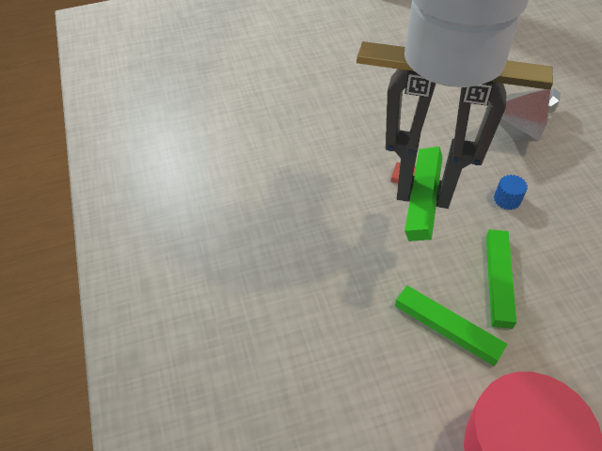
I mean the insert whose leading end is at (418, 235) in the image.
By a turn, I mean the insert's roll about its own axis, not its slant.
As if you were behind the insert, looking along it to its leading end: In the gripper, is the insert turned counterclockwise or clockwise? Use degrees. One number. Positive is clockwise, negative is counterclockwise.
+23
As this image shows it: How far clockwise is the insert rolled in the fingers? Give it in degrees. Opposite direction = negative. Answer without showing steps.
-23
